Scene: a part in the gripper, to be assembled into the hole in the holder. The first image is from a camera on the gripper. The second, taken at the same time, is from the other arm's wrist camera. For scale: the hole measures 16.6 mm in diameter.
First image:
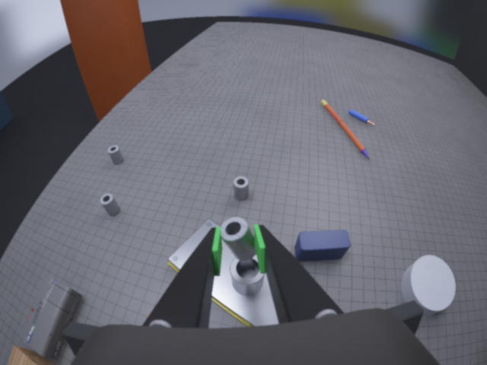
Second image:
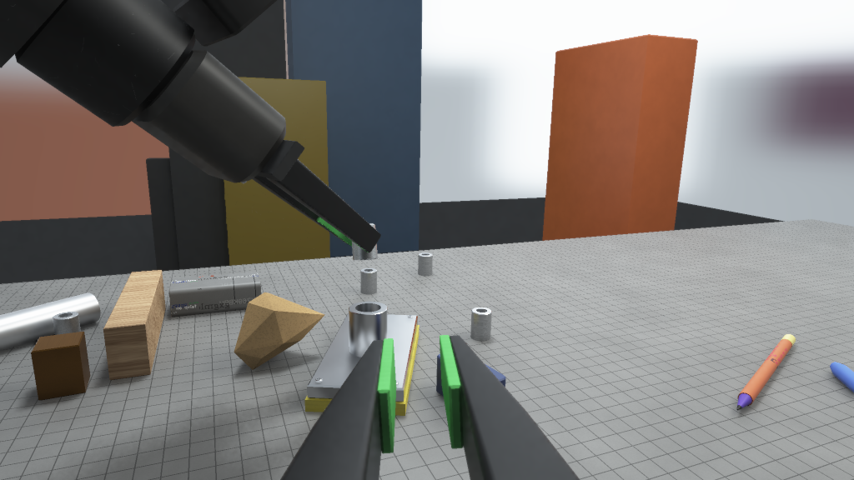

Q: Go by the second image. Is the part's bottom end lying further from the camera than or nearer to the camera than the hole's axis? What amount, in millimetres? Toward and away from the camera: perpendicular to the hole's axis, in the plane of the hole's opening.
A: further, 1 mm
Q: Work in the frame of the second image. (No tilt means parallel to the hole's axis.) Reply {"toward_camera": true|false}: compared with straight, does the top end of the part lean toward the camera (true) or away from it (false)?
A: {"toward_camera": false}
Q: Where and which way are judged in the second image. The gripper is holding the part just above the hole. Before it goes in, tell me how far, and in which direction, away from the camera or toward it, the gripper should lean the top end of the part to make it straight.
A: 17 degrees, toward the camera
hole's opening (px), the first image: [247, 268]
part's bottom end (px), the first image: [245, 249]
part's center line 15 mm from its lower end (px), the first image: [237, 235]
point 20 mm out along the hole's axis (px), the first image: [247, 256]
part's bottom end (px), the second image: [365, 259]
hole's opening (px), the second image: [368, 307]
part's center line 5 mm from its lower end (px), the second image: [364, 251]
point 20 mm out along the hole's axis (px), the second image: [367, 278]
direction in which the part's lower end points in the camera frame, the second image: [0.08, 0.99, -0.06]
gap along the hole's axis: 32 mm
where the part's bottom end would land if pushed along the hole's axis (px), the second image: [365, 307]
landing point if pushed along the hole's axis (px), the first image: [245, 269]
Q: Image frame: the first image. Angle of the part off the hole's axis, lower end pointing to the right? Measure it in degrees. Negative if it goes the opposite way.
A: 17
